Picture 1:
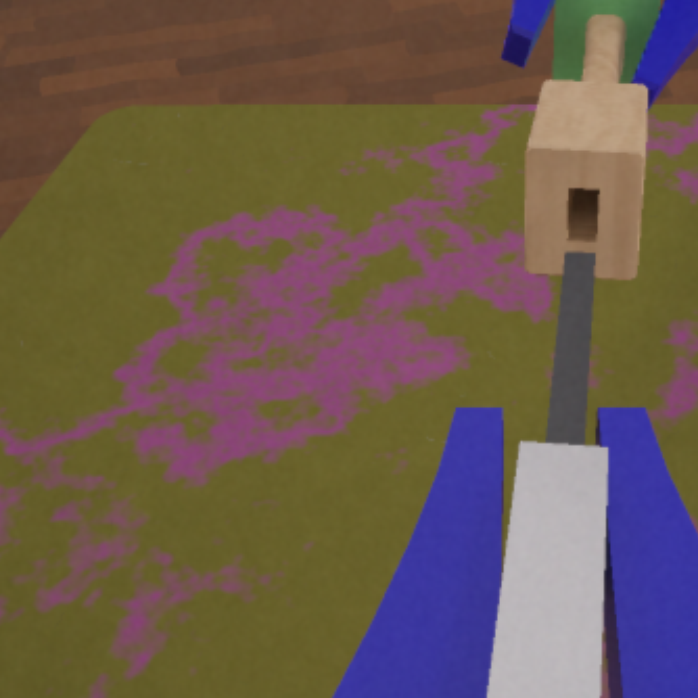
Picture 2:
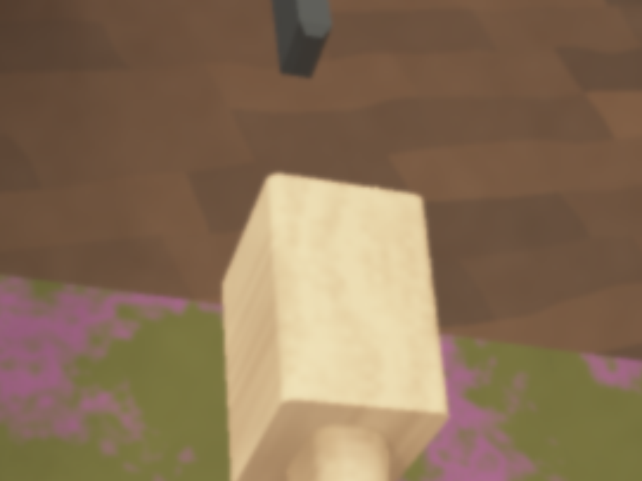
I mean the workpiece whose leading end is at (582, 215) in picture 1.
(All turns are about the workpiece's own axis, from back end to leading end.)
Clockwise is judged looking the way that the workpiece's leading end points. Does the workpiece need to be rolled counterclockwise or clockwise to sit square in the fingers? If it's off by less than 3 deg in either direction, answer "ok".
Counterclockwise
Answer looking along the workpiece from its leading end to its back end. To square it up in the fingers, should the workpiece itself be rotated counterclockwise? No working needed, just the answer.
No
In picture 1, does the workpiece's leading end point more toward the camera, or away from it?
Toward
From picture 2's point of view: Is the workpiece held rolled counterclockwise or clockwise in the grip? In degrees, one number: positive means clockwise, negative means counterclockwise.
19
